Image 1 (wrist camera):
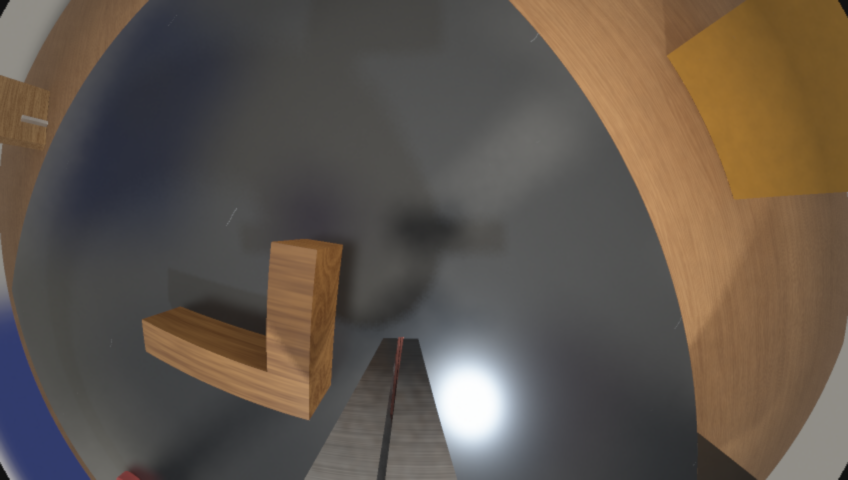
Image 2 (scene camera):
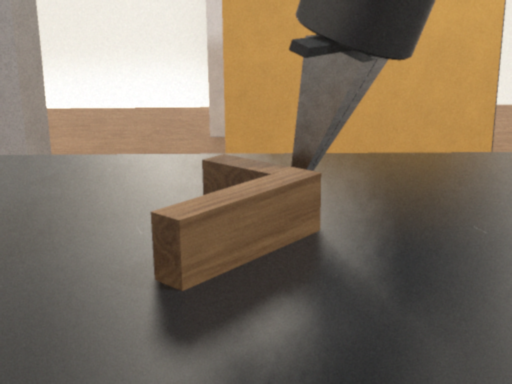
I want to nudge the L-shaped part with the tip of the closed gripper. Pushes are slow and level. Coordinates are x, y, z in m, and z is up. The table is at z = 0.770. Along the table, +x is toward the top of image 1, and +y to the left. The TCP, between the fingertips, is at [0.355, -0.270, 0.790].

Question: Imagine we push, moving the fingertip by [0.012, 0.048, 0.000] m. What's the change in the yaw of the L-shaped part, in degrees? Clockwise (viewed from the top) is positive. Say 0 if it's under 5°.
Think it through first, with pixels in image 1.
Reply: The push goes from [401, 344] to [284, 309].
In image 1, it goes mostly left.
The center of mass is at [250, 341]. Projected to the push's height, it's at [245, 344].
The push's line passes above the center of mass.
Pushing left, above the center of mass, turns it counterclockwise.
Answer: -11
